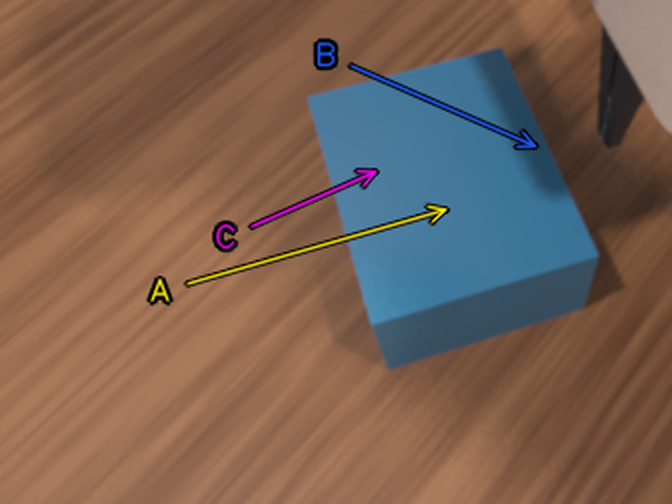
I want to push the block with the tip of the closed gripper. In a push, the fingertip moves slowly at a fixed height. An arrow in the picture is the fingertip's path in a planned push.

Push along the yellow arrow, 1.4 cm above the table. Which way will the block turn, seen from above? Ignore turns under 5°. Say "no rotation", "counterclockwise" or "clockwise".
no rotation
